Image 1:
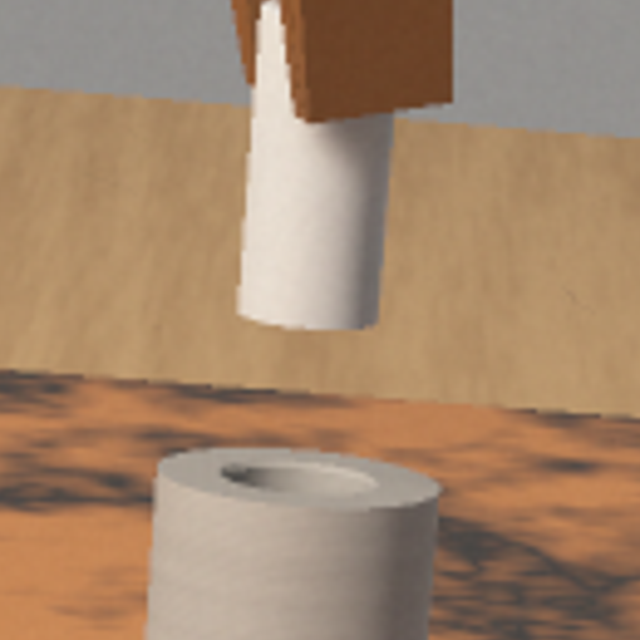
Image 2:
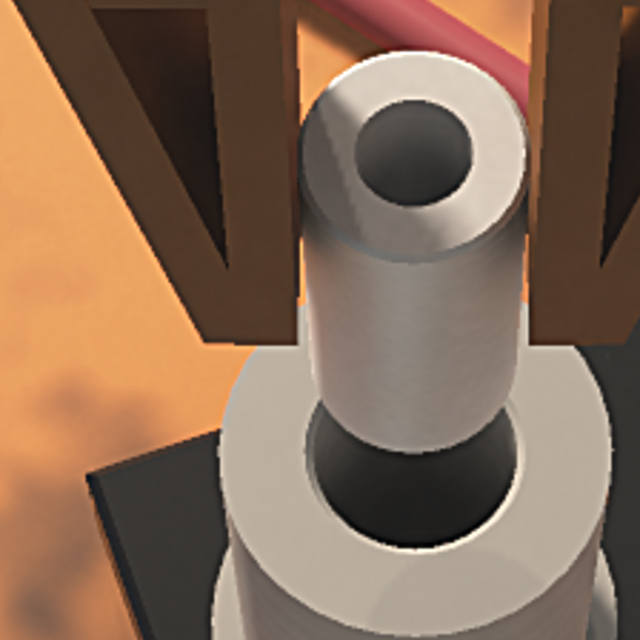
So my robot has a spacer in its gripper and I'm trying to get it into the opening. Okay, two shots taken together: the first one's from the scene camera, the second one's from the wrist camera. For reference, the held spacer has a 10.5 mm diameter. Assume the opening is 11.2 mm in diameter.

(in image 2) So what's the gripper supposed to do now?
It's lined up and straight, so slide it straight in.
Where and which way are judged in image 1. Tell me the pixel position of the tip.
(308,316)
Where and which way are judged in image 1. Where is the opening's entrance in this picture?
(298,477)
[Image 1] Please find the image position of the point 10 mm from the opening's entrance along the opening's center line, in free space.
(308,345)
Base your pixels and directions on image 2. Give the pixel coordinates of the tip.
(413,356)
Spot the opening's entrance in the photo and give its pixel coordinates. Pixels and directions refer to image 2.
(415,450)
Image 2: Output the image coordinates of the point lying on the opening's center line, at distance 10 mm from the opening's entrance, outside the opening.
(415,378)
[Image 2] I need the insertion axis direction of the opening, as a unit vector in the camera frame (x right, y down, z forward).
[0.02, 0.34, 0.94]
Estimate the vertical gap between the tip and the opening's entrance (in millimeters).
12.2
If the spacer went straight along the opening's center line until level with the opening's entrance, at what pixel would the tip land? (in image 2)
(413,446)
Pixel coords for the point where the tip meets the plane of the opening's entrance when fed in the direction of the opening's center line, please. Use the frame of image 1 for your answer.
(295,477)
